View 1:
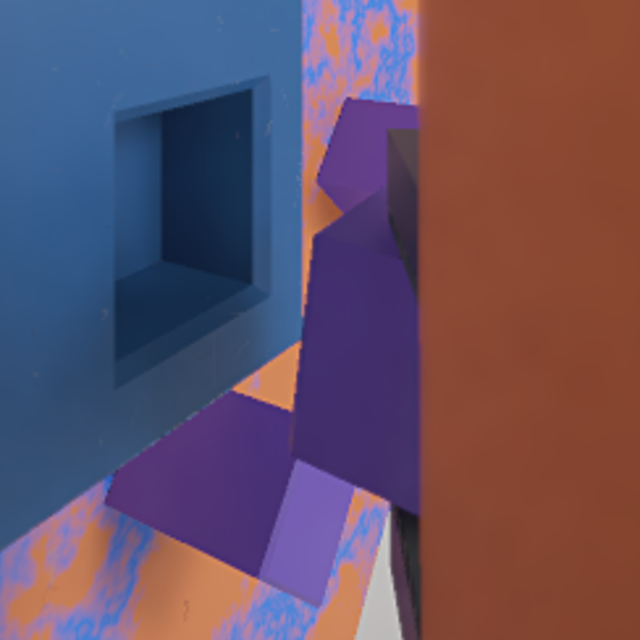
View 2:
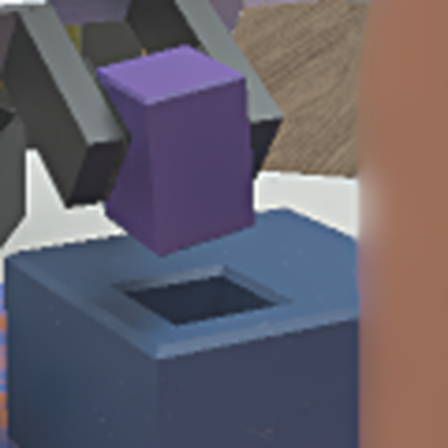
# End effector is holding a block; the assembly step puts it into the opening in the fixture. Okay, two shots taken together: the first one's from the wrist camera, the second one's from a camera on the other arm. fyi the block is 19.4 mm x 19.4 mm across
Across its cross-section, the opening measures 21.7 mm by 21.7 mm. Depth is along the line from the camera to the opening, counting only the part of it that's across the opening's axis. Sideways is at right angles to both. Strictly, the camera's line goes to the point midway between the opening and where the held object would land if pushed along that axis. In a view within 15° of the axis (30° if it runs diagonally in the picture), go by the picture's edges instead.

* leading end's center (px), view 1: (344, 299)
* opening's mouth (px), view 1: (201, 214)
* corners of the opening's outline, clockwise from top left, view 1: (125, 125), (263, 89), (263, 287), (125, 367)
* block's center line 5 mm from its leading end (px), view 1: (393, 317)
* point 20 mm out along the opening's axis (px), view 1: (378, 253)
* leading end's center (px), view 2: (179, 224)
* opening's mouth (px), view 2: (200, 293)
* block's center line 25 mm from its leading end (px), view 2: (168, 90)
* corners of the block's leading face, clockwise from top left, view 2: (109, 220), (196, 193), (250, 228), (160, 257)
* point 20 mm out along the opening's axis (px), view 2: (200, 185)
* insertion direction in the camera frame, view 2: [0.01, 0.99, 0.13]
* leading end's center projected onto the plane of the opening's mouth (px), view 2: (179, 304)
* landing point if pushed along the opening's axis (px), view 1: (220, 267)
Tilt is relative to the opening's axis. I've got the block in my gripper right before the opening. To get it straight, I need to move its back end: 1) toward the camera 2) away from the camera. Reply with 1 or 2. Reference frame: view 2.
2
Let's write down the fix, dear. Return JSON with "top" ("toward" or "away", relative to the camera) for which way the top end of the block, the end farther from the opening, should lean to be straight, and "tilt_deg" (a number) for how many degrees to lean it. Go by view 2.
{"top": "away", "tilt_deg": 9}
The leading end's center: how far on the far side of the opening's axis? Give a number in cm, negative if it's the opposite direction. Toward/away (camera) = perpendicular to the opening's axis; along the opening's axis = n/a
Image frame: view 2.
-0.59
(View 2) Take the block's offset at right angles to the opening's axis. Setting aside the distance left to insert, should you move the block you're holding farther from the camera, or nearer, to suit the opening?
Farther
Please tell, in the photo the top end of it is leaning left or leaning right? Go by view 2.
left
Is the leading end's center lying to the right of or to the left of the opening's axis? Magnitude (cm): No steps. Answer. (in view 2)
left, 0.38 cm
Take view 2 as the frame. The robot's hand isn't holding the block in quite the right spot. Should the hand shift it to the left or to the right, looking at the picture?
It should shift it to the right.
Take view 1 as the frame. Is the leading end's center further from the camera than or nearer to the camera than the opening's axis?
further
